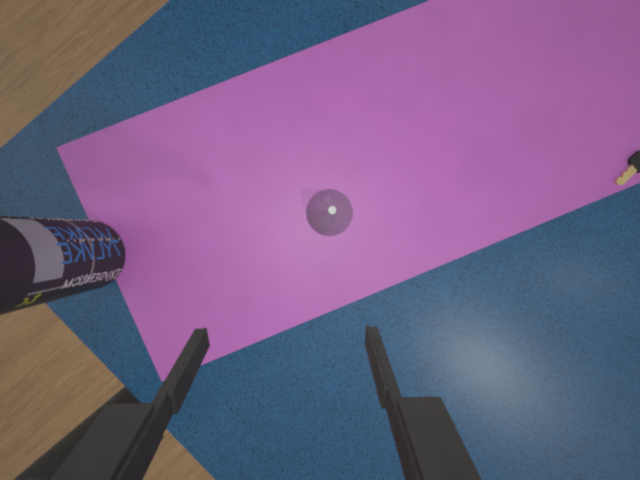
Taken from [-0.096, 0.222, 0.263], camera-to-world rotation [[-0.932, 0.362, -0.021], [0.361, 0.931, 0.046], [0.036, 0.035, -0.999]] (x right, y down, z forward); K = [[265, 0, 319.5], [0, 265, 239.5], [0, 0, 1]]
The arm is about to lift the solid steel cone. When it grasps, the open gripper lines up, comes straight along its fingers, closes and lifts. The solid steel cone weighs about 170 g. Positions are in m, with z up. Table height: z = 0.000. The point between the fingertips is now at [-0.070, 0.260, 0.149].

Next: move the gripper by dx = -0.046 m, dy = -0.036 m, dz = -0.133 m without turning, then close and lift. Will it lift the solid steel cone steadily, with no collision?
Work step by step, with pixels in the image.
Open fingertips: [294, 225] and [367, 225]
Their height above the table: 0.016 m
Way in: clear.
The fingers overlap it by 0.005 m from their tips.
They meet a corner or a slope.
That's too steep for friction to hold.
Answer: No
